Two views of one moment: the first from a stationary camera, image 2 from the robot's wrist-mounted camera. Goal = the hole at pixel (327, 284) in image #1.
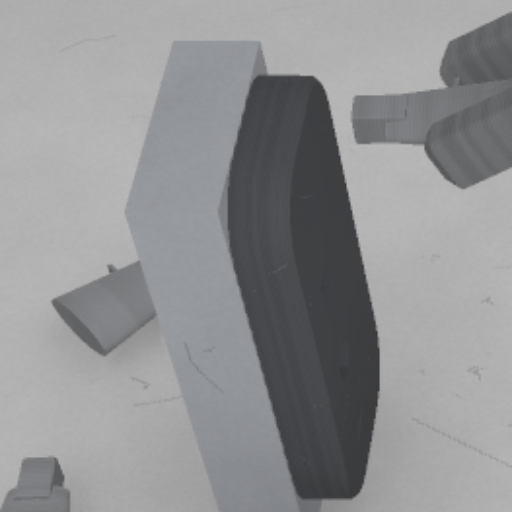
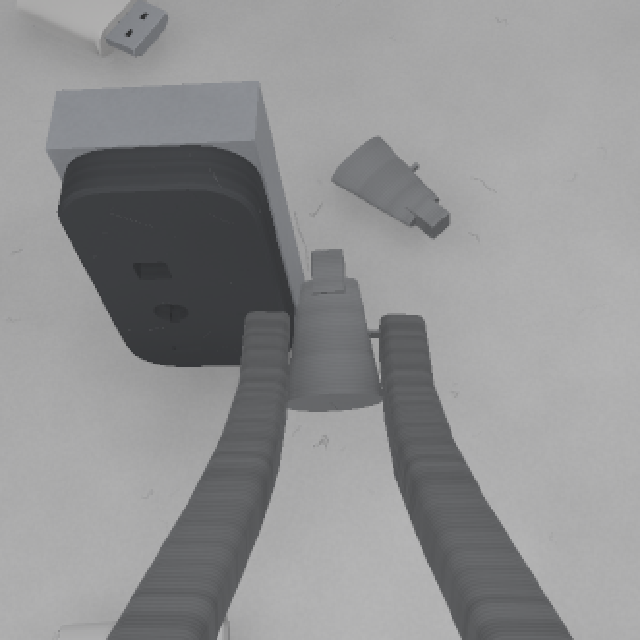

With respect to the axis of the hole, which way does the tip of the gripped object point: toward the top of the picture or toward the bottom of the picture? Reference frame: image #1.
Down
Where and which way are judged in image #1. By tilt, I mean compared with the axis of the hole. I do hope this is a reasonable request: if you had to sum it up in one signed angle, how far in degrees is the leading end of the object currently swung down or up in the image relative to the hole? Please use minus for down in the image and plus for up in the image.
-2°
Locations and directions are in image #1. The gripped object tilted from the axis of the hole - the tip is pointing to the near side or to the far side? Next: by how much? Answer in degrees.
Near side, 2 degrees
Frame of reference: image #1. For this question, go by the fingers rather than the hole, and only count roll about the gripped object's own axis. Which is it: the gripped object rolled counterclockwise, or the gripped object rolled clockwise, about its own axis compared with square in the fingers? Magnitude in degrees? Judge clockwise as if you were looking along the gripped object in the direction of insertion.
Counterclockwise, 7 degrees
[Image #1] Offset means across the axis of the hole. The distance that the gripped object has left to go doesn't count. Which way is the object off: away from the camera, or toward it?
away
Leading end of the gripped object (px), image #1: (354, 119)
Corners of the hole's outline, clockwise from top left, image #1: (326, 254), (333, 284), (327, 314), (320, 284)
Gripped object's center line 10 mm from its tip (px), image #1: (422, 117)
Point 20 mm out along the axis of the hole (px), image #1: (469, 284)
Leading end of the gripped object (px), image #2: (328, 257)
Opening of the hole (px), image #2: (152, 271)
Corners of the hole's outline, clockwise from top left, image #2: (131, 263), (166, 262), (173, 279), (139, 280)
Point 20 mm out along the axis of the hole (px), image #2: (140, 378)
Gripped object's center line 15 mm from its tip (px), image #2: (331, 338)
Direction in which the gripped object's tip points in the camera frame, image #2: [-0.02, -0.83, 0.56]
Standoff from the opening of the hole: 0.3 mm
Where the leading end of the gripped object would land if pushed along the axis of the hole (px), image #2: (328, 256)
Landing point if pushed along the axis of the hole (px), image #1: (353, 119)
